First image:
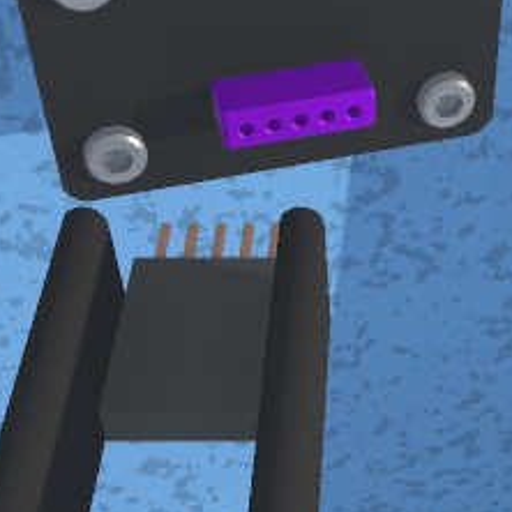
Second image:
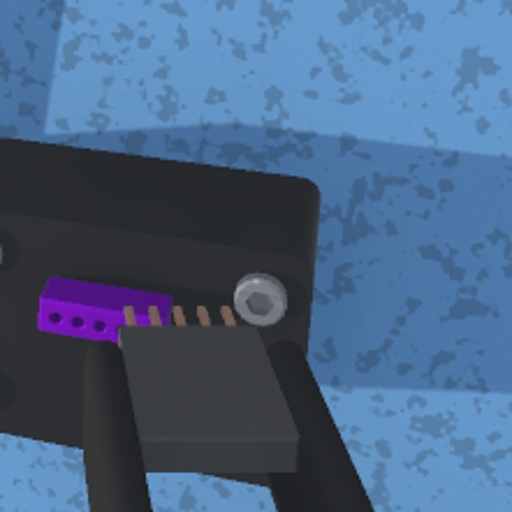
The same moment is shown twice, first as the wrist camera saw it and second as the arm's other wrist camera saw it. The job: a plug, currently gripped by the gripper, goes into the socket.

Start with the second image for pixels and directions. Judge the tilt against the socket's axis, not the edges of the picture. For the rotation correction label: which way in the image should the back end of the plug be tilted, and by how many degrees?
Left, 16°
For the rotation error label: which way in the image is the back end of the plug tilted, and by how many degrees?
Right, 16°
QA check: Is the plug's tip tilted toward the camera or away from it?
The tip is tilted 5° away from the camera.
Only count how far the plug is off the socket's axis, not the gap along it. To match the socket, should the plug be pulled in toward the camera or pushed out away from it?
Pushed out
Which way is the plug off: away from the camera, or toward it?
toward
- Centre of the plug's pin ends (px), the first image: (221, 226)
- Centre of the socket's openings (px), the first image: (300, 121)
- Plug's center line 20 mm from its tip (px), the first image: (195, 391)
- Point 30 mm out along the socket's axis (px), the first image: (392, 350)
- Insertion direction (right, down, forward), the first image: [-0.29, -0.69, 0.66]
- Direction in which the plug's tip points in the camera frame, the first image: [0.00, -0.72, 0.69]
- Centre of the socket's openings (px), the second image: (100, 326)
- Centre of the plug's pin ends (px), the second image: (177, 309)
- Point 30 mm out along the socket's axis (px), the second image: (31, 501)
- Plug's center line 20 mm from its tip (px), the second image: (211, 428)
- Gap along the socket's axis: 4.9 mm
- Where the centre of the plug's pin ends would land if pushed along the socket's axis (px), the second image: (183, 286)
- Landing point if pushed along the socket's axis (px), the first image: (211, 193)
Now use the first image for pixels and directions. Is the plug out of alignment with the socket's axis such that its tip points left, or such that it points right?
Right
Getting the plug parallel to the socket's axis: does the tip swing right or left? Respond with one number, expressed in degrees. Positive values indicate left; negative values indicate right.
17
